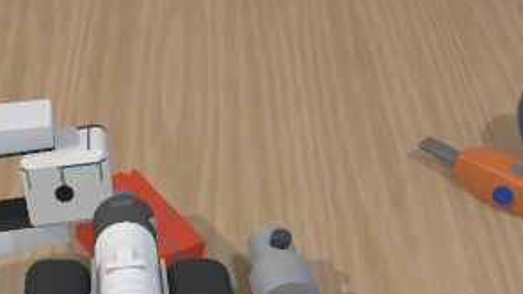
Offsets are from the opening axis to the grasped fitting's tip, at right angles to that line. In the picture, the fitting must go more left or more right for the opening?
More left
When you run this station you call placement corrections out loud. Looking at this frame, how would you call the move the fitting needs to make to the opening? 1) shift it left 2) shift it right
1
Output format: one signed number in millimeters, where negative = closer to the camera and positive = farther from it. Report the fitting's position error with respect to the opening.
-6
